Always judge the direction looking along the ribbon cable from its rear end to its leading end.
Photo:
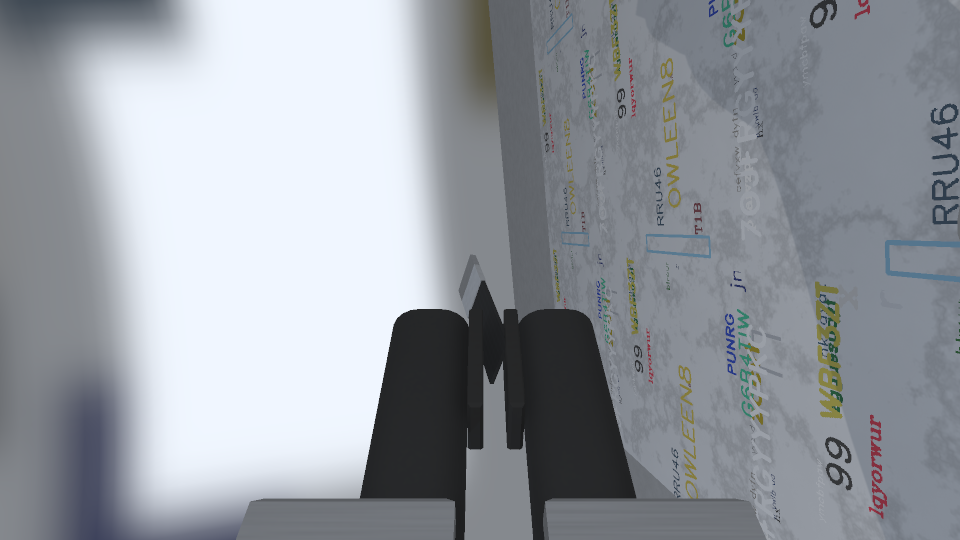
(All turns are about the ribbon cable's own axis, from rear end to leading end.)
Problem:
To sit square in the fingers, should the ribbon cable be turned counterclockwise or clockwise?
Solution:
Counterclockwise
